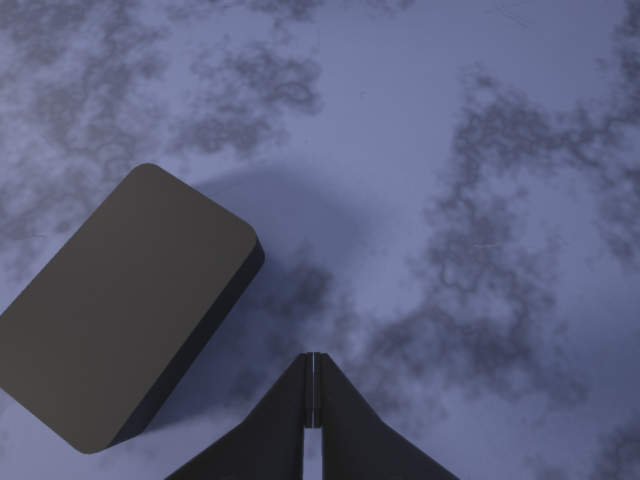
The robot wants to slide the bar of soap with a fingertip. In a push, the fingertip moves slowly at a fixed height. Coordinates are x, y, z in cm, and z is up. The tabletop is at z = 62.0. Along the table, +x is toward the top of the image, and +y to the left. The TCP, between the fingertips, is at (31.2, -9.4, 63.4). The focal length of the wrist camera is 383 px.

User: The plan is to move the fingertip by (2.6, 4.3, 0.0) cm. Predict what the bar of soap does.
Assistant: It slides, and turns counterclockwise by about 10° (seen from above).
